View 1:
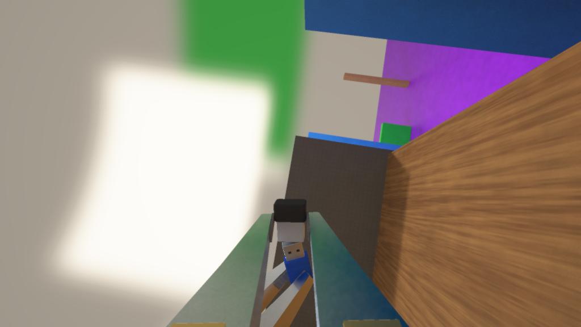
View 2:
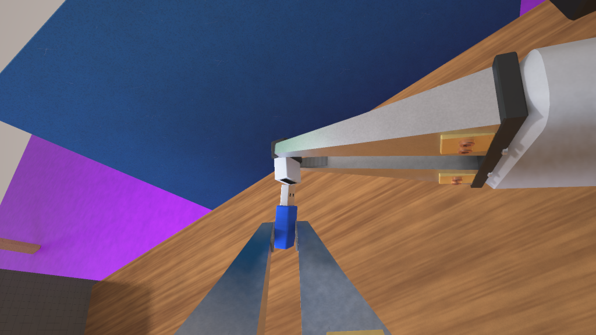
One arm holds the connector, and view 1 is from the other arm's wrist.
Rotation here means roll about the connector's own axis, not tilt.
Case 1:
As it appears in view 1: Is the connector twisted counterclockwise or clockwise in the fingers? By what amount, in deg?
Clockwise, 19°

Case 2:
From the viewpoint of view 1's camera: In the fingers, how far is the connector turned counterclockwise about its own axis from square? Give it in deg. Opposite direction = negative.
-19

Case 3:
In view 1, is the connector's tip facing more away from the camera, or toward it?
Toward

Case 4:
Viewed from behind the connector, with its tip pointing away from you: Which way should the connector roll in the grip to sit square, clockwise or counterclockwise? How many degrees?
Clockwise, 19°

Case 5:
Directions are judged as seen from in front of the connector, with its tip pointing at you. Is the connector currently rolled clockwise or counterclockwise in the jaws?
Clockwise
